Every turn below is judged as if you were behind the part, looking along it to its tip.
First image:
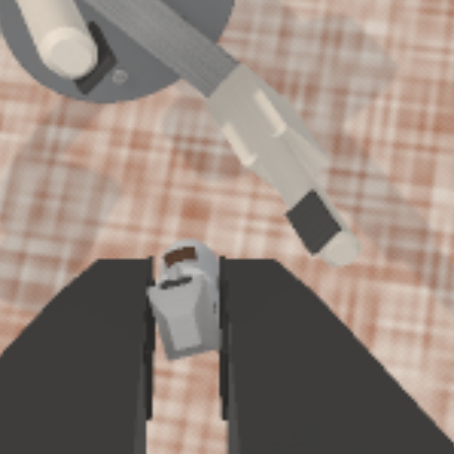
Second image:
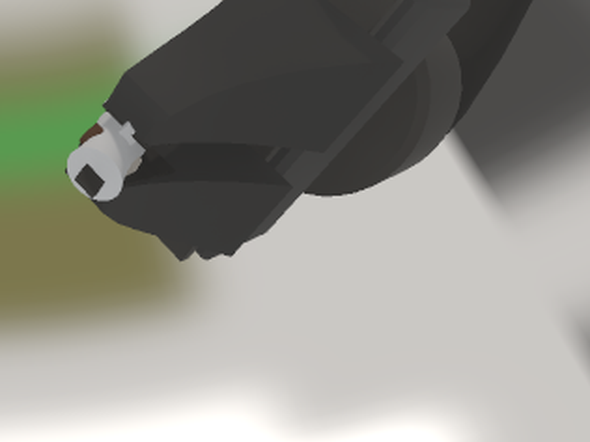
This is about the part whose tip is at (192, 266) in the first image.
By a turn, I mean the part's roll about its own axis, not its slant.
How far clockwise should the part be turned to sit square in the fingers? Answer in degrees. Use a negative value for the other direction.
+15
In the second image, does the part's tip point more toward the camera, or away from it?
toward
